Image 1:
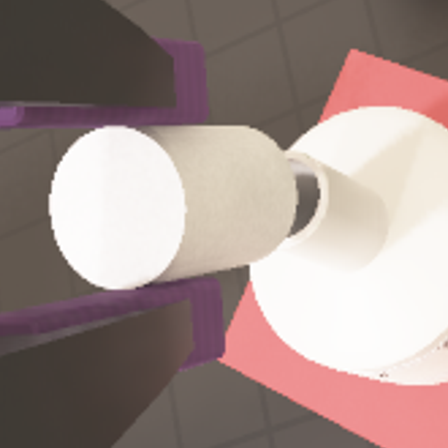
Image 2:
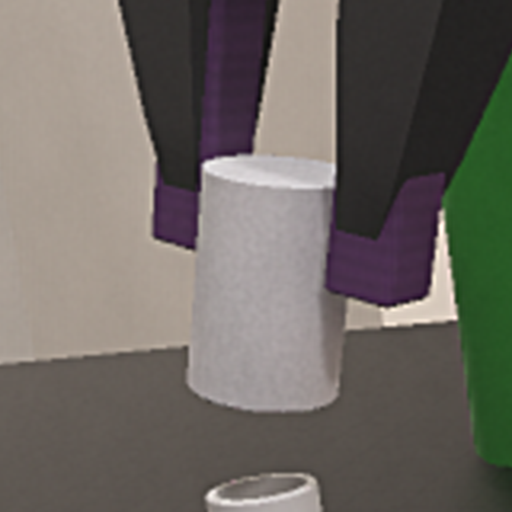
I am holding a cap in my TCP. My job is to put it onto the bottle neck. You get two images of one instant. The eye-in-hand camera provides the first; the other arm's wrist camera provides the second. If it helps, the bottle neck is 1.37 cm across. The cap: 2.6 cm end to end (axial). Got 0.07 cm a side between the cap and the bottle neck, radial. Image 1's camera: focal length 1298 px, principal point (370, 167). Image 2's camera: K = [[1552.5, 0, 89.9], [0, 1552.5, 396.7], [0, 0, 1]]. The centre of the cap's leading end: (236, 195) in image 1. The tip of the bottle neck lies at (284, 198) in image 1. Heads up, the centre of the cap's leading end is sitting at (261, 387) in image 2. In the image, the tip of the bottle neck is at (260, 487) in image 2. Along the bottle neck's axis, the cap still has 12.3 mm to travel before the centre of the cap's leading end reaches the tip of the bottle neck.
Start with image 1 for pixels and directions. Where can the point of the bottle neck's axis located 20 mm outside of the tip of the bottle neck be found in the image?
(203, 160)

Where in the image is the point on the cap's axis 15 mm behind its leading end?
(171, 202)

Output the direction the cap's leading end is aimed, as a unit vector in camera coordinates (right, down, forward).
[0.41, -0.04, 0.91]

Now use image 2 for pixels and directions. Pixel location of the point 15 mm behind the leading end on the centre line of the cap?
(272, 265)

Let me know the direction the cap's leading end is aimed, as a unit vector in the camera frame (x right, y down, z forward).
[-0.05, 0.94, 0.34]

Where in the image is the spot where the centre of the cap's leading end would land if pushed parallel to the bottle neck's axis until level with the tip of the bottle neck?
(277, 487)

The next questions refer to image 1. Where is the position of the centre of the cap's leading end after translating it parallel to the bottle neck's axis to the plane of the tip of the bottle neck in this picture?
(284, 216)

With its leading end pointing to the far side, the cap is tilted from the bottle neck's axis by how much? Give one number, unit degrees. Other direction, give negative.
9

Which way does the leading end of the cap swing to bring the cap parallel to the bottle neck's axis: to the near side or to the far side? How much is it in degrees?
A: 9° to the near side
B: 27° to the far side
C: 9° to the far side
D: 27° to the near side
A

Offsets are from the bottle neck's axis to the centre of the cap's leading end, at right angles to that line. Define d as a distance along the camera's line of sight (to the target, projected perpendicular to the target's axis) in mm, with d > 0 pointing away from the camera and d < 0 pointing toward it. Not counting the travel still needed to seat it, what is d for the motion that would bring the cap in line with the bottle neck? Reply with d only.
1

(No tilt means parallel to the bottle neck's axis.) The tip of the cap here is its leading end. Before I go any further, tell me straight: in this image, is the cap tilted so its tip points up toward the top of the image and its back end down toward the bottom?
Yes

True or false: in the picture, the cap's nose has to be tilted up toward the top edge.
False

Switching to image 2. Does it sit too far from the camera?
No.

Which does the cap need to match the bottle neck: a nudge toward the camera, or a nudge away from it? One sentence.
It needs a nudge away from the camera.
